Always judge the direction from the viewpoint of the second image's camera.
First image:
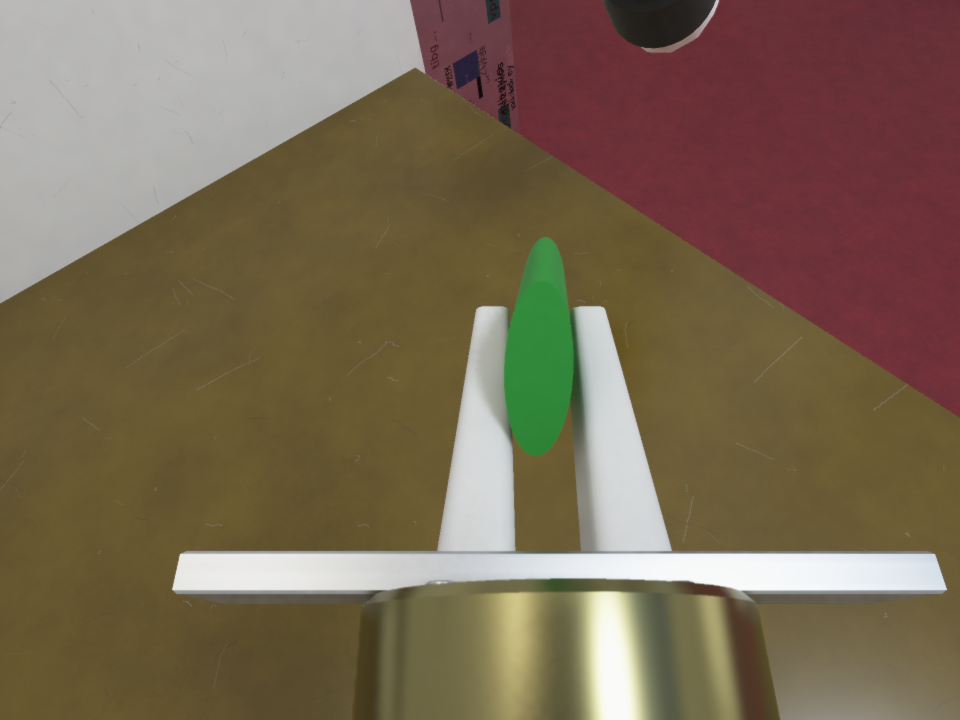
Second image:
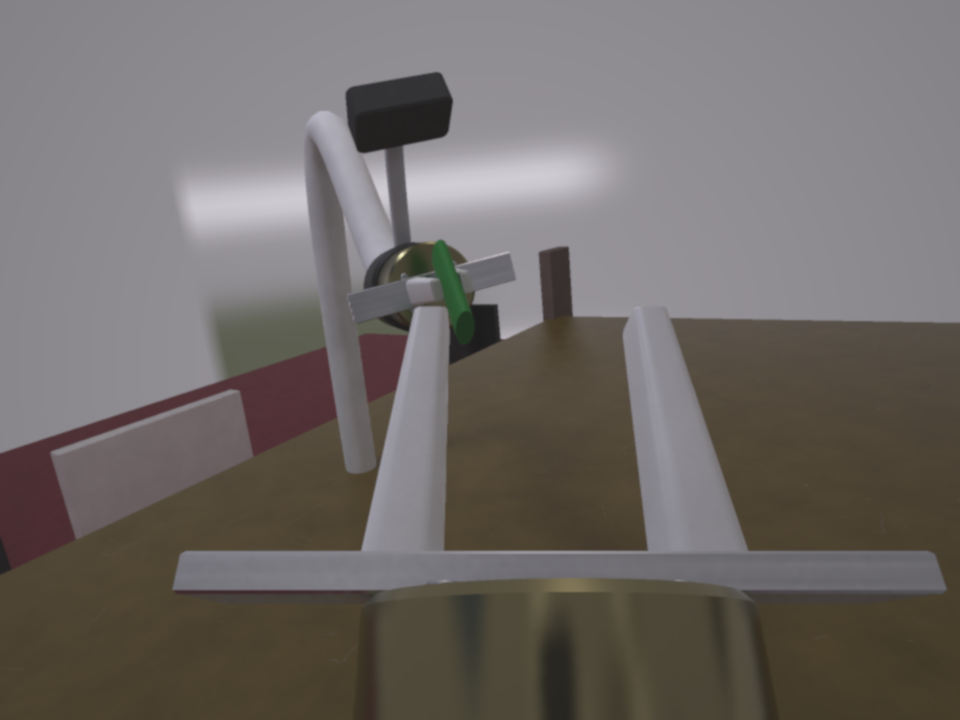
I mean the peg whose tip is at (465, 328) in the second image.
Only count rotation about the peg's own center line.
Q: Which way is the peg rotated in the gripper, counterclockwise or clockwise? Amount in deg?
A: 0 deg
